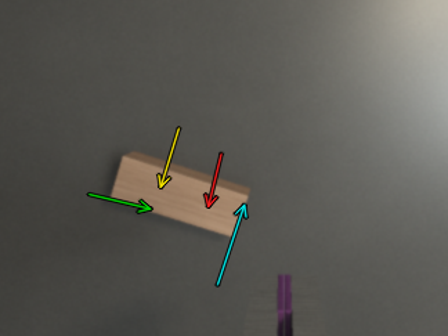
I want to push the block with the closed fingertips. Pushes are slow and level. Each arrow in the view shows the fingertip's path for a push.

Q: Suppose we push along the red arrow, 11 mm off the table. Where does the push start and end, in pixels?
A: From [221, 153] to [208, 206]

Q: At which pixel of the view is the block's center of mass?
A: [183, 193]

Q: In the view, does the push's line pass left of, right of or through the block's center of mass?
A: Right of it

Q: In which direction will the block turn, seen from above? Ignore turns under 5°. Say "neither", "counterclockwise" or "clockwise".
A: clockwise
